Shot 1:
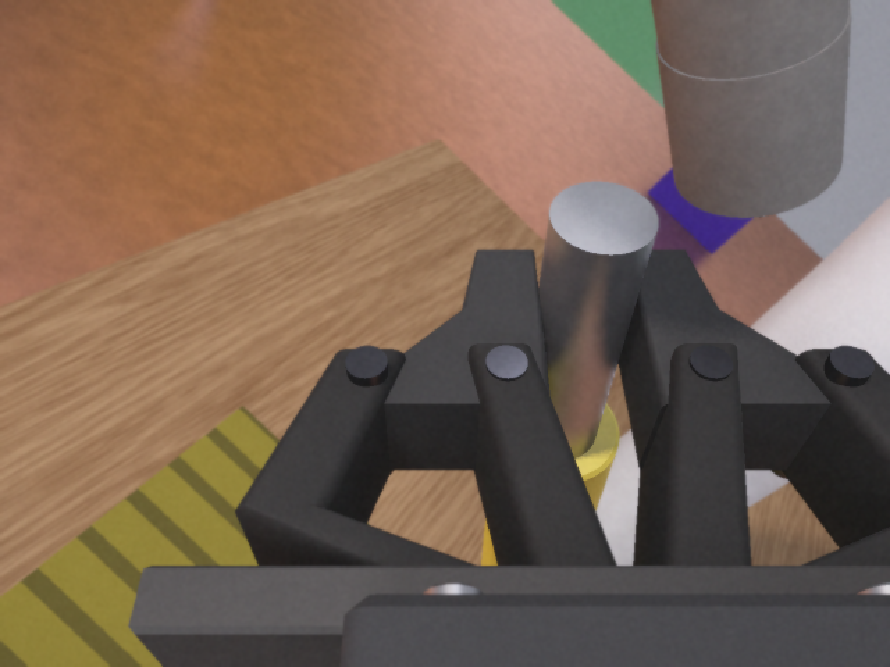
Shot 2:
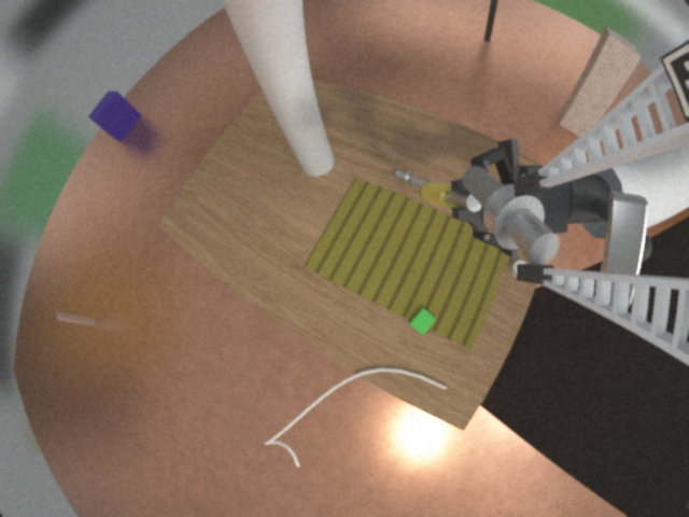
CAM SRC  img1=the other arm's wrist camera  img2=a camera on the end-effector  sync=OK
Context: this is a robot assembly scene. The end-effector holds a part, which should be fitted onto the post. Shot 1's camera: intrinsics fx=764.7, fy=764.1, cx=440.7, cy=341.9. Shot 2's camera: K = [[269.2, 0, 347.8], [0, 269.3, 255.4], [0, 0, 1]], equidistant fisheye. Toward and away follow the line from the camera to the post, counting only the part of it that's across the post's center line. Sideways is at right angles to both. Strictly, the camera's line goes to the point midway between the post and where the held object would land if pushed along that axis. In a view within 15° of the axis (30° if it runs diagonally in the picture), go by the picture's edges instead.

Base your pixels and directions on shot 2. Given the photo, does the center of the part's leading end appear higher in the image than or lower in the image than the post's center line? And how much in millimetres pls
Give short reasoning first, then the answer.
Leading end at (474, 178), post at (474, 202)
Gap along the axis ≈ 5.1 mm
Pushed straight on, it lands at (470, 178)
Its miss has a component of 23.3 px toward the top of the picture
Scale that way ≈ 1.54 px/mm
Offset = 23.3 / 1.54 = 15.1 mm
Final answer: Higher, 15.1 mm
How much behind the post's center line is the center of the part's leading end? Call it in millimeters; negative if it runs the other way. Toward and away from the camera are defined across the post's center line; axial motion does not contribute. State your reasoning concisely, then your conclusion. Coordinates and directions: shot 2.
Shot 2: leading end at (474, 178), post at (474, 202)
Shot 1: leading end at (754, 166), post at (603, 216)
Let g be the gap along the axis, d the offset away from shot 2's camera, and s the offset downward in shot 2
s ≈ -15.1 mm
In shot 2 it looks -3.2 mm out along the axis: 0.45 g + 0.89 d + 0.08 s = -3.2
In shot 1 it looks 8.0 mm out along the axis: 0.76 g - 0.65 d - 0.07 s = 8.0
Solving: g = 5.0 mm, d = -4.8 mm
Final answer: -4.8
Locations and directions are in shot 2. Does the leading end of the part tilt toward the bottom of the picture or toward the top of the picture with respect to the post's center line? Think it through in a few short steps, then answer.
Leading end at (474, 178)
50 mm back along its center line: (513, 216)
If it were straight, that would be at (519, 181)
The difference has a component of 35.1 px toward the bottom of the picture
At about 2.15 px/mm, that's 35.1 / 2.15 = 16.3 mm
Its tail end leans asin(16.3 / 50) = 19° that way, so its leading end points toward the top of the picture
Final answer: Up
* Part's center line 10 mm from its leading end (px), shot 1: (751, 85)
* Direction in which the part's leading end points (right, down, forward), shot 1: [0.32, 0.62, 0.71]
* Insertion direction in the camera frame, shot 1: [0.00, 0.63, 0.78]
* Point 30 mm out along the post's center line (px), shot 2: (497, 208)
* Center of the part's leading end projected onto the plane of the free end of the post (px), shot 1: (740, 202)
